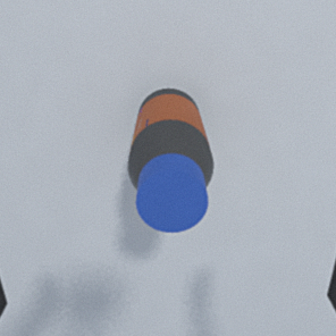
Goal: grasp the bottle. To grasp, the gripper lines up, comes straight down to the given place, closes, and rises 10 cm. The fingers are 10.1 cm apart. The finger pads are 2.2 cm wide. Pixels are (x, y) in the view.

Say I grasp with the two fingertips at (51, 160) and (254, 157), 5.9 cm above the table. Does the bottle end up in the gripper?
Yes
